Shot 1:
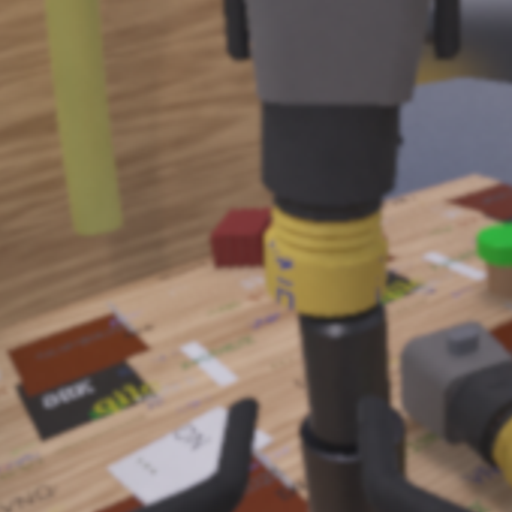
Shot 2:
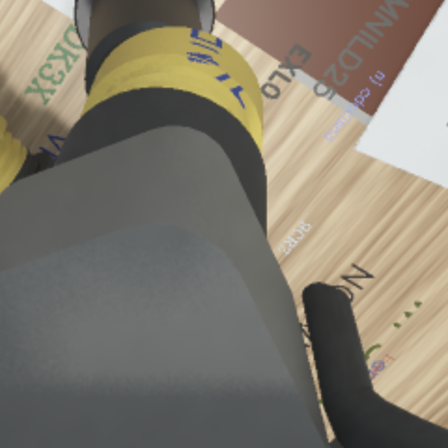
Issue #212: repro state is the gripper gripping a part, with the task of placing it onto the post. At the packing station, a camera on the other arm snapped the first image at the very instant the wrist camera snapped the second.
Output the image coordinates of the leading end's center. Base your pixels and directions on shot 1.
(325, 285)
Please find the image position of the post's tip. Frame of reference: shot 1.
(341, 306)
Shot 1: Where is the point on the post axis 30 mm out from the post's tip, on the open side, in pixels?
(330, 184)
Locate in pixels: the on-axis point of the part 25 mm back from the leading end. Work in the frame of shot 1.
(328, 186)
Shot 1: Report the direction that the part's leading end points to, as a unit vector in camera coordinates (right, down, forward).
[-0.02, 0.86, 0.51]
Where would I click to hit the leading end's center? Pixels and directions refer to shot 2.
(176, 108)
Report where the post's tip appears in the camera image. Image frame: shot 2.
(148, 85)
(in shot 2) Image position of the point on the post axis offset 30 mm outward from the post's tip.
(152, 170)
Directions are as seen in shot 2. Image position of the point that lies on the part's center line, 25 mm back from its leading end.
(161, 179)
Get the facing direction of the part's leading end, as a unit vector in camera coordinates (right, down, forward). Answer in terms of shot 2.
[0.11, -0.46, 0.88]
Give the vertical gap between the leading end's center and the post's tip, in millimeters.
3.9
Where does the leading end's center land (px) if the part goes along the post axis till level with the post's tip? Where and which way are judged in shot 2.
(175, 98)
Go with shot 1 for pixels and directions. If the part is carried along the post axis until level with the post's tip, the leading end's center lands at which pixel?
(327, 300)
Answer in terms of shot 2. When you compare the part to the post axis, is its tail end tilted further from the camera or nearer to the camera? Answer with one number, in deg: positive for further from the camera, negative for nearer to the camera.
-1
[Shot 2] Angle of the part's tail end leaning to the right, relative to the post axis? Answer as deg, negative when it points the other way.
-7
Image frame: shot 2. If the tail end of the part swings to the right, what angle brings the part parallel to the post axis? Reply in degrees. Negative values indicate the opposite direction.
7
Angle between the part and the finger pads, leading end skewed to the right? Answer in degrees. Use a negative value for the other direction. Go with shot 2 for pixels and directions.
5
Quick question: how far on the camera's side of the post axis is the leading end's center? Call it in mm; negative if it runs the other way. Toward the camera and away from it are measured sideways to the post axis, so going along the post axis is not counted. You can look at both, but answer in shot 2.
-2.9
